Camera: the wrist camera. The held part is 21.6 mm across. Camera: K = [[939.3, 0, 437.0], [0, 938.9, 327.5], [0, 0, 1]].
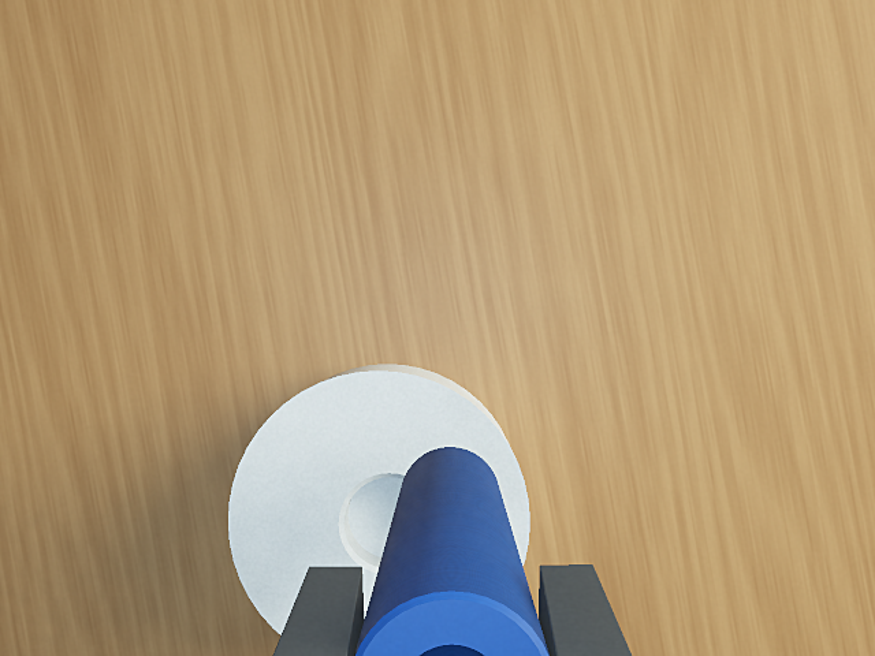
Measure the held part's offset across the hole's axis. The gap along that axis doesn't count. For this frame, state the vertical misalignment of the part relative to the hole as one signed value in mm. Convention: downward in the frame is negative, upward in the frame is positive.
+11 mm
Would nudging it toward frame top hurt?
Yes
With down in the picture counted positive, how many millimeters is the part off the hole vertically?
-11 mm
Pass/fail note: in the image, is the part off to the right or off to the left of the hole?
Off to the right
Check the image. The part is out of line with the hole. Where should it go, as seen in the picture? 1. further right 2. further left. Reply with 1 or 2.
2
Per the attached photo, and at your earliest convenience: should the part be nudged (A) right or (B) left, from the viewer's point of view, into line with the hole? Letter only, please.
B
